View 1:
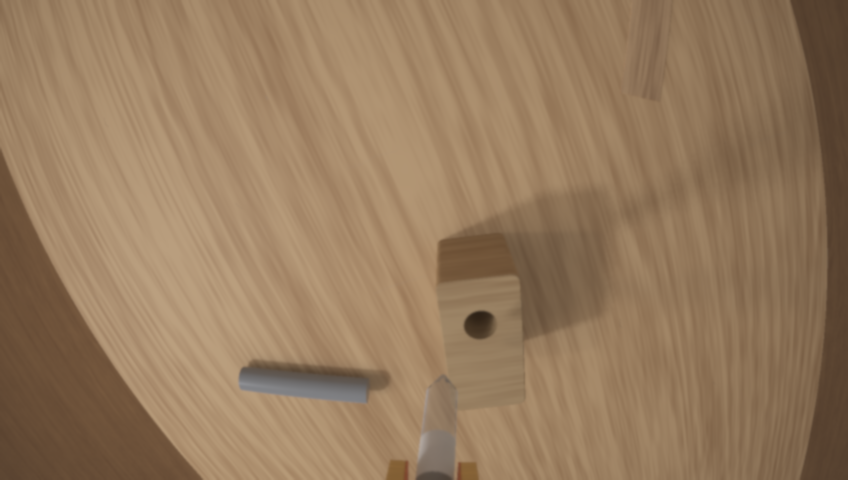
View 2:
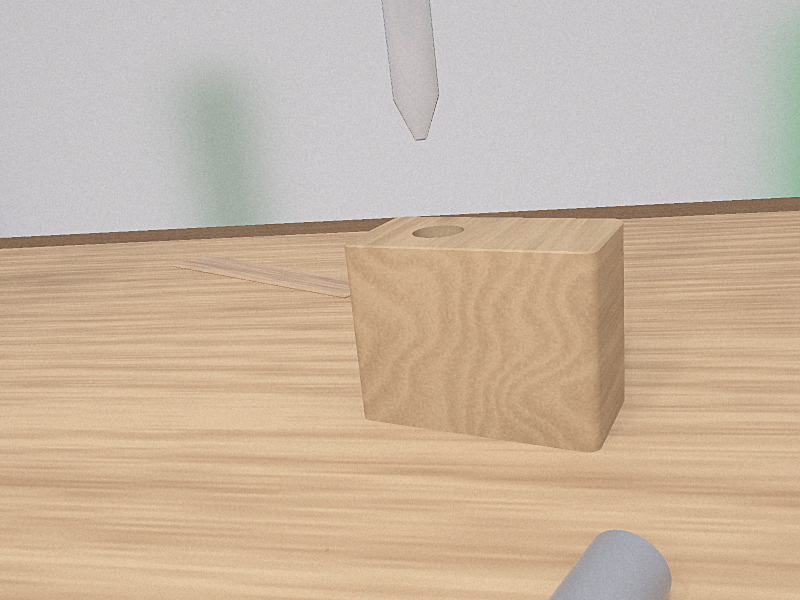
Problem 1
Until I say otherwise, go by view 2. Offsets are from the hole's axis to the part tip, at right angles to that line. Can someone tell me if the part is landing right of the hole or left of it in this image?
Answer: It's landing left of it.

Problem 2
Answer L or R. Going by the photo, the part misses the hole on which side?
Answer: L

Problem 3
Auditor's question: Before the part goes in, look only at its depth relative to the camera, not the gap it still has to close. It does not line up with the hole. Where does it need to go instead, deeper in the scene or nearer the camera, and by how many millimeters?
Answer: Deeper in the scene, 18.0 mm

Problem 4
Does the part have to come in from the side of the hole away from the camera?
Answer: No

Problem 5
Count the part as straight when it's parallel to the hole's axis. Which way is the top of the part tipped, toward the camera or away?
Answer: toward

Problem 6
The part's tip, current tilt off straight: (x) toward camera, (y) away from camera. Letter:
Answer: y
